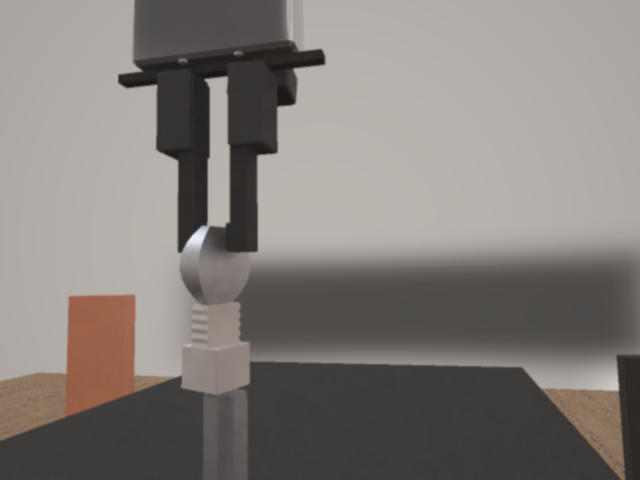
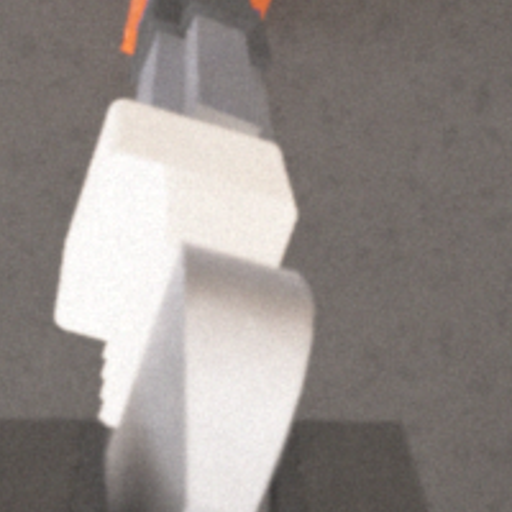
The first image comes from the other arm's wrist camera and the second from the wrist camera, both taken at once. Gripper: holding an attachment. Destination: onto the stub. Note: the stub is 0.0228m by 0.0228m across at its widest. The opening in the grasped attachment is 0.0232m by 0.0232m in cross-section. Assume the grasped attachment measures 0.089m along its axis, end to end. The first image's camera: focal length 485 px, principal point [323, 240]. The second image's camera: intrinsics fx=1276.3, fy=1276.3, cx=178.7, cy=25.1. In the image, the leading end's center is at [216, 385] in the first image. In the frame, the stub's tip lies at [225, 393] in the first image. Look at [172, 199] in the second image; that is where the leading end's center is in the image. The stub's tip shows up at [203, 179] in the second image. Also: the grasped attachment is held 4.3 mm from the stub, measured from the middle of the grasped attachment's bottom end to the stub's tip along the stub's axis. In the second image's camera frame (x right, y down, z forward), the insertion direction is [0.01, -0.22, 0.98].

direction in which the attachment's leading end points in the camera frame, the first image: [0.00, 1.00, -0.04]

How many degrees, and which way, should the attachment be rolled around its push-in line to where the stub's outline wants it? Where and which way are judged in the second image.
4° clockwise.

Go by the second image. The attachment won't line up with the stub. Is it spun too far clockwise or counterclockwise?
It's spun 4° too far counterclockwise.

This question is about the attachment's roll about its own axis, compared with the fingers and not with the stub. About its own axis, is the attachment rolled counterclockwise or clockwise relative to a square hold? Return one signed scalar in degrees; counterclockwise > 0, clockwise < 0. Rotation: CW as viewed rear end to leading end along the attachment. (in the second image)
-18
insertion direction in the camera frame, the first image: [0.02, 1.00, -0.09]

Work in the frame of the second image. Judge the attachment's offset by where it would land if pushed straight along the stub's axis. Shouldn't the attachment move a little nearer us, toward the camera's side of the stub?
Yes

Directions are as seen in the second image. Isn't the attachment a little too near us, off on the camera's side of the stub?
No
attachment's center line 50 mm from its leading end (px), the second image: [179, 366]
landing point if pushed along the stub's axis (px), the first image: [216, 393]

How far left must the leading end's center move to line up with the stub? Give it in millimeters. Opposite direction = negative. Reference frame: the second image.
-4.9

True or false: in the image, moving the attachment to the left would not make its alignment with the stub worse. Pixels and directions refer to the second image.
False

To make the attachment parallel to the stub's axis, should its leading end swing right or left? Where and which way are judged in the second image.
right
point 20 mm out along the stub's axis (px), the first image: [225, 357]

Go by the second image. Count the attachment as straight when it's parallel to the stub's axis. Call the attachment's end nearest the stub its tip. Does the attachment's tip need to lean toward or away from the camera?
It needs to lean away from the camera.

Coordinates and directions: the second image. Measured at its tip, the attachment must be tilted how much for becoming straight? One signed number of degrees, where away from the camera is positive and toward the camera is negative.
+2°
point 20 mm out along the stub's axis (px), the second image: [204, 226]
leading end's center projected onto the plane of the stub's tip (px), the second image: [172, 190]
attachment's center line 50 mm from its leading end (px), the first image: [216, 296]

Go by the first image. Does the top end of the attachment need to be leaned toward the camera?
No

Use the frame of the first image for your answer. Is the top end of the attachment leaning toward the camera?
Yes

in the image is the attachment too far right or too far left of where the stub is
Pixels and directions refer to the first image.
too far left

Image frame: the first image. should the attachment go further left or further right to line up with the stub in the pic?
further right
